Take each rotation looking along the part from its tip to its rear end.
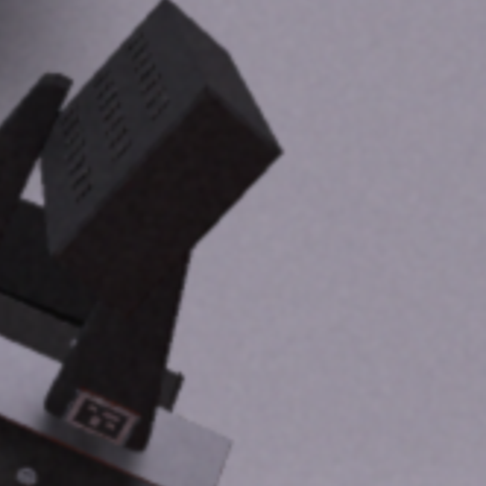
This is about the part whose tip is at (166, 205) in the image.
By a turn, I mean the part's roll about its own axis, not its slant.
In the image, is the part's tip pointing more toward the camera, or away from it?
toward
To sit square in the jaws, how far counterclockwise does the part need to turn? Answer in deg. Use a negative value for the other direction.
18
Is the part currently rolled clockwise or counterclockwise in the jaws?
clockwise
